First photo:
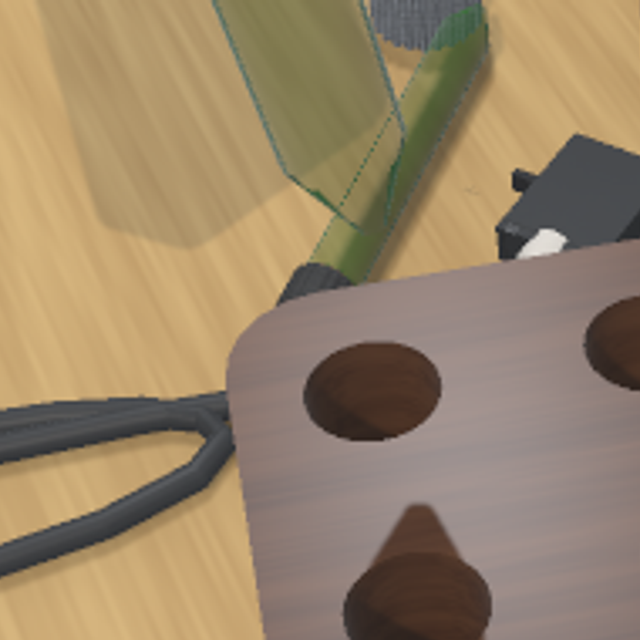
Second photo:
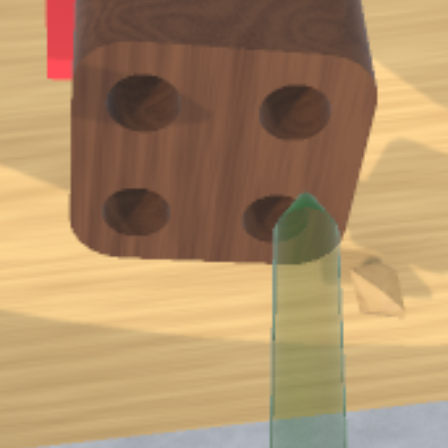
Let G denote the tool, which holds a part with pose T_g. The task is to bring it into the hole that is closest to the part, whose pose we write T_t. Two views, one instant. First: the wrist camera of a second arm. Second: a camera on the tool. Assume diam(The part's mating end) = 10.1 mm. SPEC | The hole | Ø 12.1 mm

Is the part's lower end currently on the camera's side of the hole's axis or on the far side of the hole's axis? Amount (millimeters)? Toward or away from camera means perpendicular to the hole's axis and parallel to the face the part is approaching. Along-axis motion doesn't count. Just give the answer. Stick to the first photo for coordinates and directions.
0.8 mm to the far side
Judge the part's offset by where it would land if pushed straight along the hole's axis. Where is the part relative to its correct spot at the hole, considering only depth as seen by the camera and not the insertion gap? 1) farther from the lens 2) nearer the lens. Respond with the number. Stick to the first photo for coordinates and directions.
1
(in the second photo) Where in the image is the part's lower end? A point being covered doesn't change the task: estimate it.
(305, 198)
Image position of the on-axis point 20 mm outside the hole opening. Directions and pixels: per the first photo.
(334, 209)
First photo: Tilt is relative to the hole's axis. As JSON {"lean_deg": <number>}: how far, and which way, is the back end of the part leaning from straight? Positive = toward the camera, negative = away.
{"lean_deg": 6}
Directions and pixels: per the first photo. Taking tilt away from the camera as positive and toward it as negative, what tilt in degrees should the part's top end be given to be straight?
+6°
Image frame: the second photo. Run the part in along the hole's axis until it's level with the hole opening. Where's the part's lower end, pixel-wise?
(297, 125)
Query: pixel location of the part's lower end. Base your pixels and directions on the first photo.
(371, 223)
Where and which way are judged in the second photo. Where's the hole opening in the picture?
(295, 113)
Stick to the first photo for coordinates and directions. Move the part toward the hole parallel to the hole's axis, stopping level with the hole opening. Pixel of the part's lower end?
(401, 379)
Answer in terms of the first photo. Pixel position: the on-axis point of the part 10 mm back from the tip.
(337, 132)
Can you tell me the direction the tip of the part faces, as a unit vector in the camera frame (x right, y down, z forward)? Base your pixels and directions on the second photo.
[-0.01, -0.69, 0.72]
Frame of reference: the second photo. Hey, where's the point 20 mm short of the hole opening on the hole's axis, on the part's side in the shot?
(305, 197)
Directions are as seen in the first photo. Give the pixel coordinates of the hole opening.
(372, 390)
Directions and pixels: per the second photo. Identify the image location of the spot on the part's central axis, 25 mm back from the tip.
(307, 302)
